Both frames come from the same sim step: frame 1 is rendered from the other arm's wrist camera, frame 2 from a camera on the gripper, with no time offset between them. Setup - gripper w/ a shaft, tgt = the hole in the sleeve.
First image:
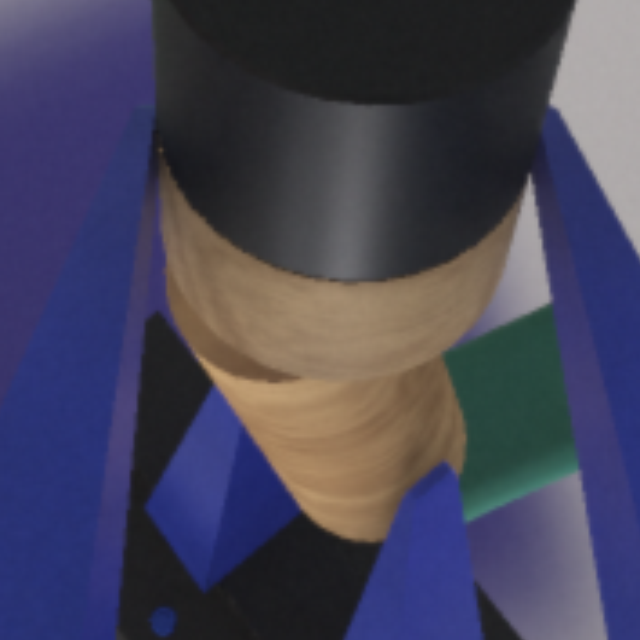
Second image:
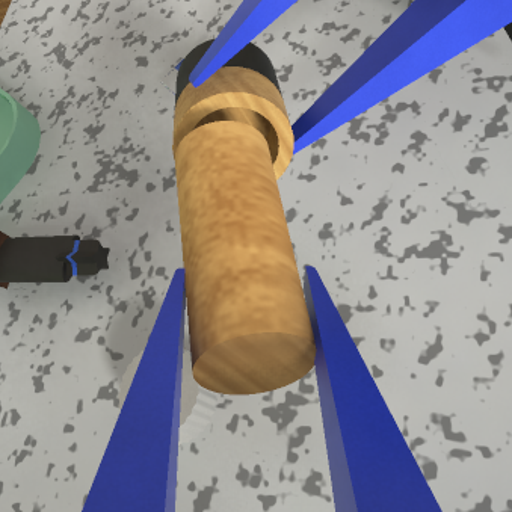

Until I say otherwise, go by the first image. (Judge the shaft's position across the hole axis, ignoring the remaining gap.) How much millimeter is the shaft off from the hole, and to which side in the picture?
5.8 mm to the left

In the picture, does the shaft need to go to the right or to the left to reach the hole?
It needs to go to the right.

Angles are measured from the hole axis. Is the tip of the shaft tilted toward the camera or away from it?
toward

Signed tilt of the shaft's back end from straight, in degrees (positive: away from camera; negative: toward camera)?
+7°

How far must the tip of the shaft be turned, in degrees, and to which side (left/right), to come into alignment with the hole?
13 degrees, right

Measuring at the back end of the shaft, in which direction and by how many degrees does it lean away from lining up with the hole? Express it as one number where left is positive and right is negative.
-13°

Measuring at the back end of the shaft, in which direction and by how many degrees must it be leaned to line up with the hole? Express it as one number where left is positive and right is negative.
+13°
